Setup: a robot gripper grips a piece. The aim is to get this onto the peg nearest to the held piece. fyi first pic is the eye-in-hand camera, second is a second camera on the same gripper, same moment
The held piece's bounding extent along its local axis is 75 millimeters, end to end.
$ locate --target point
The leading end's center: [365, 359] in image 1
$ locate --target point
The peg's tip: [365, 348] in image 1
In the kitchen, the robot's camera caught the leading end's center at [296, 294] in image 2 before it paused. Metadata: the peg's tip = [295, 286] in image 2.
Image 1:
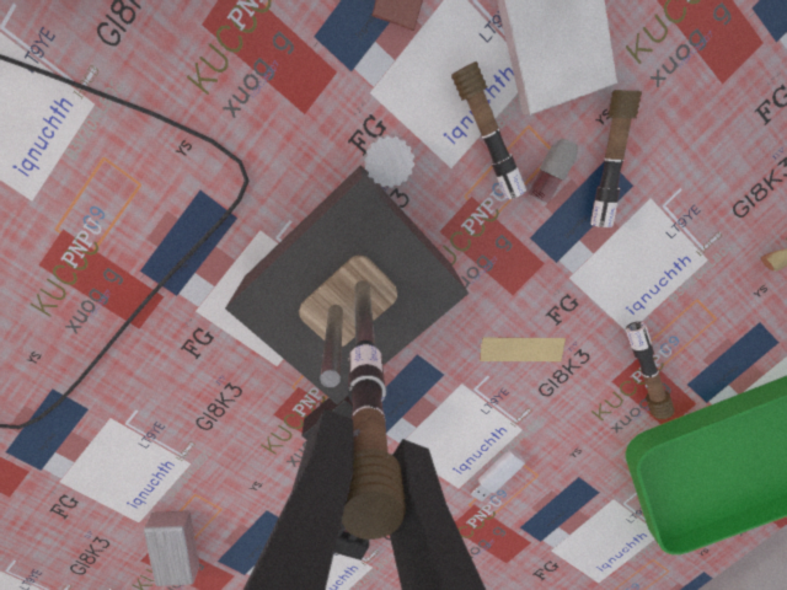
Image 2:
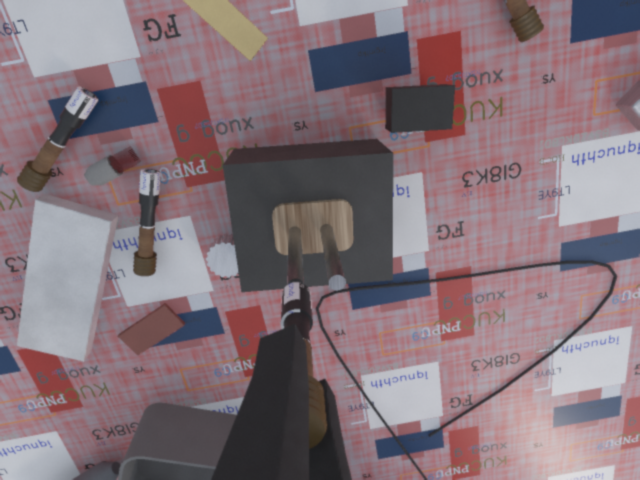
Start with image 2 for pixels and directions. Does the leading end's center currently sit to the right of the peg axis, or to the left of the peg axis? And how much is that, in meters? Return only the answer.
0.0003 m right
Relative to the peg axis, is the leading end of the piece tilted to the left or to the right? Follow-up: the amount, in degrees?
0 degrees
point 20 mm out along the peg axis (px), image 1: [366, 375]
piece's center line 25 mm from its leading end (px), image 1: [367, 396]
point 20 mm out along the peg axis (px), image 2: [295, 309]
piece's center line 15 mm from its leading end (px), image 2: [296, 313]
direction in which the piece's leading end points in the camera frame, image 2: [-0.06, -0.38, 0.92]
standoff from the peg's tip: 0.0080 m
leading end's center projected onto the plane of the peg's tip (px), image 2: [296, 285]
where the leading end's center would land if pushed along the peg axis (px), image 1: [364, 349]
